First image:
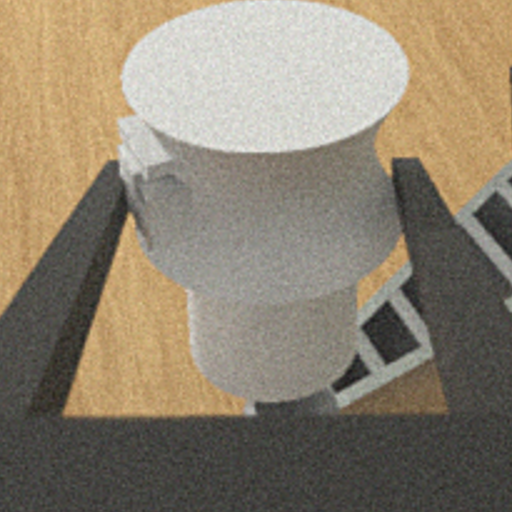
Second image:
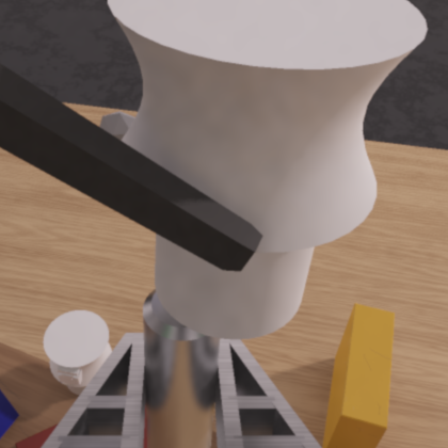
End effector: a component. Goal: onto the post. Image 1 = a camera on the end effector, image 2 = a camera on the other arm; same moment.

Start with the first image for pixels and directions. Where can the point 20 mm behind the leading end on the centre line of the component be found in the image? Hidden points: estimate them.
(270, 231)
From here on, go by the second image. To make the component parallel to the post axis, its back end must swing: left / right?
Left
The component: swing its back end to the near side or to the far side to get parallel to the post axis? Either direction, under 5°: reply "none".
none
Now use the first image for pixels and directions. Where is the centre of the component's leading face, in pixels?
(274, 340)
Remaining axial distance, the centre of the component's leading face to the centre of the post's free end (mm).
5.4 mm
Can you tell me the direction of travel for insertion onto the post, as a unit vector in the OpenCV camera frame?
[0.00, 0.88, 0.48]
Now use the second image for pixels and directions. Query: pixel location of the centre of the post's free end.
(182, 303)
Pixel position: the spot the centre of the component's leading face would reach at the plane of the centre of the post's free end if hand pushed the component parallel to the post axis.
(226, 305)
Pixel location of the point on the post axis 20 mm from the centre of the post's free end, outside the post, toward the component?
(185, 211)
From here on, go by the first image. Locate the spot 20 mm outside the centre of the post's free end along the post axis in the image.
(291, 298)
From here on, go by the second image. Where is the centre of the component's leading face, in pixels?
(228, 282)
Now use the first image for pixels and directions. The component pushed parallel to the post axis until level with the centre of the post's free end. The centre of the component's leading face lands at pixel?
(274, 367)
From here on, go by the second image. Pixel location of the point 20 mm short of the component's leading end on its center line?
(241, 184)
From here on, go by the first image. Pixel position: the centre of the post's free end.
(291, 403)
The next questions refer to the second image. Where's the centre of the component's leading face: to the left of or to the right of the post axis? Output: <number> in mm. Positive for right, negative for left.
7.4
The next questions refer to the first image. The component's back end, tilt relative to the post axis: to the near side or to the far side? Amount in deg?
1.5° to the far side
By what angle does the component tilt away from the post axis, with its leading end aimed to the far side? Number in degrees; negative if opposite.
-1.5
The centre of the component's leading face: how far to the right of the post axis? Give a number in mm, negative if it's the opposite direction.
-2.5
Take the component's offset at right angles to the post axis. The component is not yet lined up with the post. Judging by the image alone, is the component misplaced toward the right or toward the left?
Toward the left
